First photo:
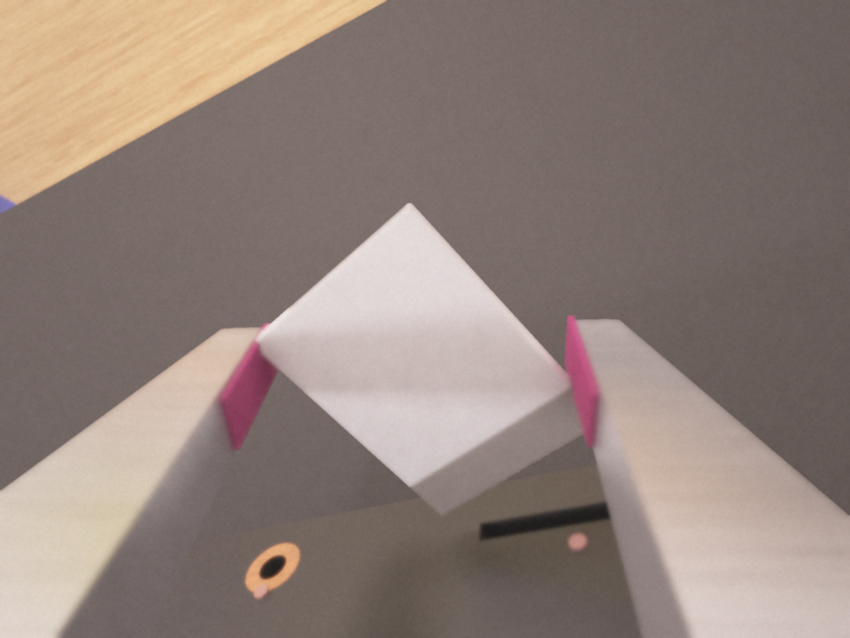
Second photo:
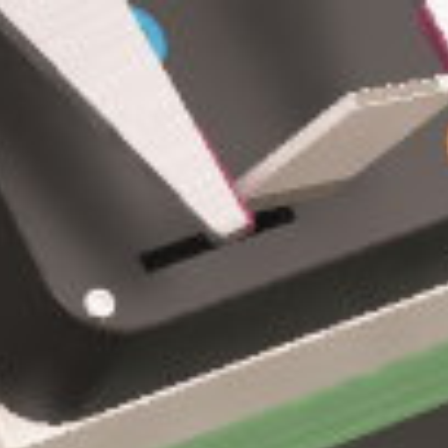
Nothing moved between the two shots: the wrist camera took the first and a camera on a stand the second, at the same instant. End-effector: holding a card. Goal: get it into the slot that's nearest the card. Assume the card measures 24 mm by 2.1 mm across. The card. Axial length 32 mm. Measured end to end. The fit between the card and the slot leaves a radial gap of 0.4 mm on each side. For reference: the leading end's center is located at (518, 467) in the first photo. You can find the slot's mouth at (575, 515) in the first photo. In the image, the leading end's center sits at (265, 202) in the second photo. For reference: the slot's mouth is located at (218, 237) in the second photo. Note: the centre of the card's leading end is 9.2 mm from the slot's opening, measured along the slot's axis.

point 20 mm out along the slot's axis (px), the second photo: (262, 181)
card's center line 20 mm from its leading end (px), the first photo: (403, 354)
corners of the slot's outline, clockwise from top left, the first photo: (480, 523), (676, 489), (682, 507), (479, 540)
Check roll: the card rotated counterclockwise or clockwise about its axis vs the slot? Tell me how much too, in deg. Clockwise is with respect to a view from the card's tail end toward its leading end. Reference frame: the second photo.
0°
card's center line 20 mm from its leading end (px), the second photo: (355, 132)
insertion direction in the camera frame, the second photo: [-0.36, 0.17, 0.92]
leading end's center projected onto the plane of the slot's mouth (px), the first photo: (539, 521)
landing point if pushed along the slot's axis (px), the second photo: (245, 227)
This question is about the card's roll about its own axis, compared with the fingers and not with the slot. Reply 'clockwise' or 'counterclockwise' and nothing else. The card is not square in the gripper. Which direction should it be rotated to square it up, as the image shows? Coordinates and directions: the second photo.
counterclockwise
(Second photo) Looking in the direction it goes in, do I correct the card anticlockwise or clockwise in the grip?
anticlockwise
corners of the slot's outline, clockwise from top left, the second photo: (137, 254), (288, 201), (297, 219), (146, 273)
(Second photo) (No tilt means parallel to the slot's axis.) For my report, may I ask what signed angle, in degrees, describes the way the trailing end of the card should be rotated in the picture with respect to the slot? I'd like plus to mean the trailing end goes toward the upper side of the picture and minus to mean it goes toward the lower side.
-10°
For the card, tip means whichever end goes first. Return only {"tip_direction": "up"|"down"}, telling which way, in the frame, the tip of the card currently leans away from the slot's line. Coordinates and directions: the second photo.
{"tip_direction": "down"}
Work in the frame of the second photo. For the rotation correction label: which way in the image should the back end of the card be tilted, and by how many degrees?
Left, 19°
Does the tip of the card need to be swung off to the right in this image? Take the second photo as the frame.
Yes.
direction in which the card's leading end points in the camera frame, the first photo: [0.67, 0.69, 0.27]
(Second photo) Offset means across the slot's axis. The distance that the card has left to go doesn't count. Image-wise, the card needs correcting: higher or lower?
Lower
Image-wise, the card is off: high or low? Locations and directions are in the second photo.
High
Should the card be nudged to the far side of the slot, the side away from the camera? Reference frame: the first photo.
No
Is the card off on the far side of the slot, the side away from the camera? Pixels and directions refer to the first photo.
Yes
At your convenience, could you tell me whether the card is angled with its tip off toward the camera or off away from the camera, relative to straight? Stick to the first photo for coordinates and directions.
Toward
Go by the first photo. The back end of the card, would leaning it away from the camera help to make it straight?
No
